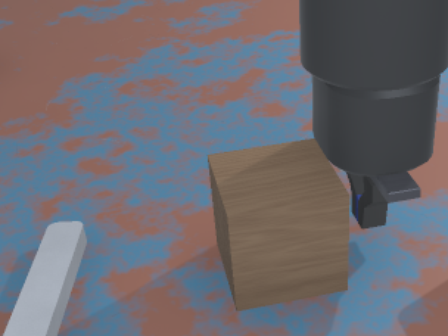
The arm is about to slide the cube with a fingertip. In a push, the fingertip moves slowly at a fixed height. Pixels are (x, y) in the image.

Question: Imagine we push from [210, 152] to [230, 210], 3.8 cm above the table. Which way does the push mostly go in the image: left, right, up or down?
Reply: down

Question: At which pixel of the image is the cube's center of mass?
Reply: [277, 221]

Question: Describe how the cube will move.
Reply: It slides, and turns counterclockwise by about 35° (seen from above).
